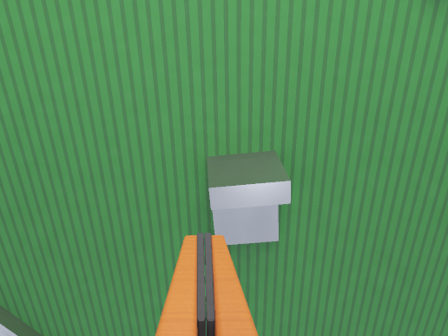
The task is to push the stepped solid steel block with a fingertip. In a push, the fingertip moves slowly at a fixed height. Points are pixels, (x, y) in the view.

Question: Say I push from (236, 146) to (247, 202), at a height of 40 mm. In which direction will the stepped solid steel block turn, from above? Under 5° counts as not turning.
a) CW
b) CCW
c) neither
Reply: c
